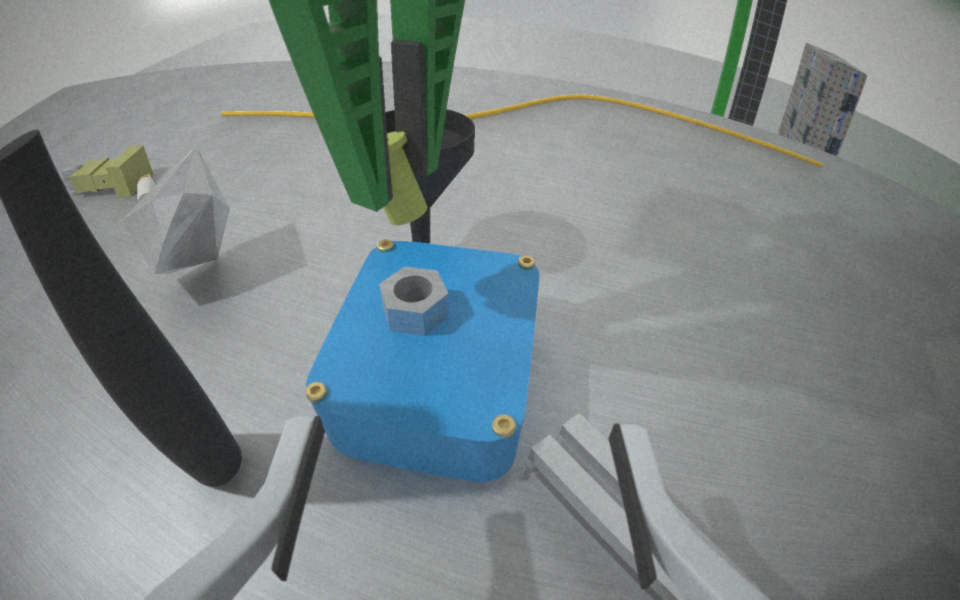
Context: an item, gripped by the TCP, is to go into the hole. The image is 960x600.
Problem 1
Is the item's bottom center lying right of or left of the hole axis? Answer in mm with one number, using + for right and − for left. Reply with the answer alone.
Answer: 0.6
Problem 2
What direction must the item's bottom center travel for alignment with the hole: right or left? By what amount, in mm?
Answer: 0.6 mm left
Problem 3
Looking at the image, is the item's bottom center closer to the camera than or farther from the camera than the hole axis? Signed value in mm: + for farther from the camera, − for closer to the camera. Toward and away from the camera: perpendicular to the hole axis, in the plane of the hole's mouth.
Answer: 8.2
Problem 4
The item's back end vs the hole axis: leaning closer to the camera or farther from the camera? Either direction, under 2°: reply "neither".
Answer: farther
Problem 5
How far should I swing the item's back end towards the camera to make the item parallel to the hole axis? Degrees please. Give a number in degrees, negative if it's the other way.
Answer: 10
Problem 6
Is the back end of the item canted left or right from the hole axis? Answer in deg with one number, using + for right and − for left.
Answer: -18
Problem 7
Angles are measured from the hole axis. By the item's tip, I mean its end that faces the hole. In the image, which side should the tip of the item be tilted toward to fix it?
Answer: Left
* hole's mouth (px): (413, 288)
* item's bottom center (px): (408, 214)
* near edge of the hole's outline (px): (414, 302)
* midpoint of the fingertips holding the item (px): (396, 184)
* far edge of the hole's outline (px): (411, 275)
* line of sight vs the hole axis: 47°
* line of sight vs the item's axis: 67°
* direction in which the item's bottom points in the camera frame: [0.30, 0.75, 0.59]
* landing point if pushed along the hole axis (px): (413, 271)
